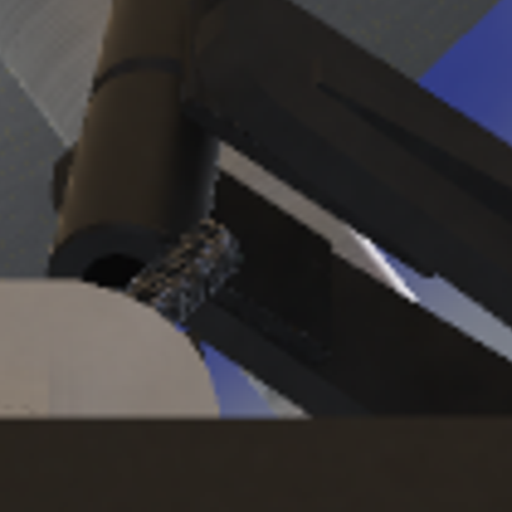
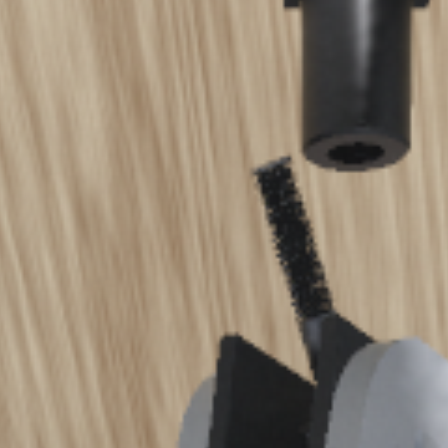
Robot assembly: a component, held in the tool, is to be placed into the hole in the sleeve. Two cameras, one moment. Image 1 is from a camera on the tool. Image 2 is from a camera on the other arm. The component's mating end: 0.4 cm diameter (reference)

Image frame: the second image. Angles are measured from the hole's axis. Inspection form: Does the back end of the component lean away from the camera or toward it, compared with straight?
The back end leans 24° away from the camera.
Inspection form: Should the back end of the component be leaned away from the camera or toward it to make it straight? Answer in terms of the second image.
The back end should be leaned 24° toward the camera.
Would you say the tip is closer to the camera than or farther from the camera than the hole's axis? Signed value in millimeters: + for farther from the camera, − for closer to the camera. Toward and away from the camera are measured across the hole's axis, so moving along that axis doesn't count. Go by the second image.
-2.3
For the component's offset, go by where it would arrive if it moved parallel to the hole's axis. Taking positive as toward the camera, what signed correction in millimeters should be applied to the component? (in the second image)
-2.3 mm
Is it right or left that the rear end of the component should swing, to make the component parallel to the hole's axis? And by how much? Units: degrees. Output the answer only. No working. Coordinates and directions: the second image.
18° left
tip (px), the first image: (216, 246)
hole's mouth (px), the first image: (120, 285)
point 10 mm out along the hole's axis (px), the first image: (99, 388)
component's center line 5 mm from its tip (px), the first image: (169, 289)
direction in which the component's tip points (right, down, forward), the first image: [0.63, -0.58, 0.52]
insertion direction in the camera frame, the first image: [0.16, -0.71, 0.69]
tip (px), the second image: (270, 162)
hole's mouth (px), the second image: (356, 153)
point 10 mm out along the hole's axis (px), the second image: (355, 267)
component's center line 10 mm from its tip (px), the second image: (304, 275)
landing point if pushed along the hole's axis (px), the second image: (270, 146)
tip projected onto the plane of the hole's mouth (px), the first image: (218, 233)
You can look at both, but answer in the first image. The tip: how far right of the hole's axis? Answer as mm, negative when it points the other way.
5.6
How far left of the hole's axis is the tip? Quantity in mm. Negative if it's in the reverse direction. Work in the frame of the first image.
-5.6
